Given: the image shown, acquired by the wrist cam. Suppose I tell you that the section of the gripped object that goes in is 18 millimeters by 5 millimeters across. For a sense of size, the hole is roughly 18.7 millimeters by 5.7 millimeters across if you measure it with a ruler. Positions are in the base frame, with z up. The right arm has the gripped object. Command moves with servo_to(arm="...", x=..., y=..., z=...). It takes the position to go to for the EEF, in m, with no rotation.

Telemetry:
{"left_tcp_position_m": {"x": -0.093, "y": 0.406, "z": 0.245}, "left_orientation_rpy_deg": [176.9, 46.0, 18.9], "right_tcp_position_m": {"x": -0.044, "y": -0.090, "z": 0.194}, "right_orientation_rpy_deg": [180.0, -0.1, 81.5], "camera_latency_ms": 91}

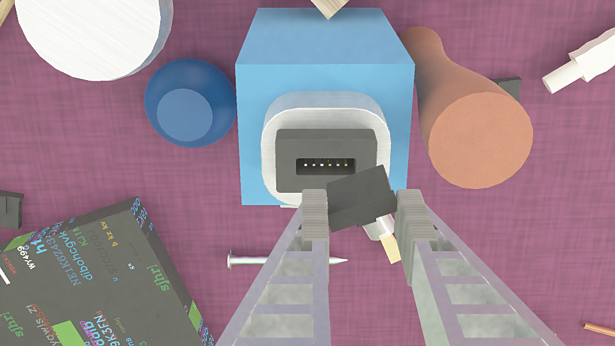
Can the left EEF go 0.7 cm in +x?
servo_to(arm="left", x=-0.086, y=0.406, z=0.245)
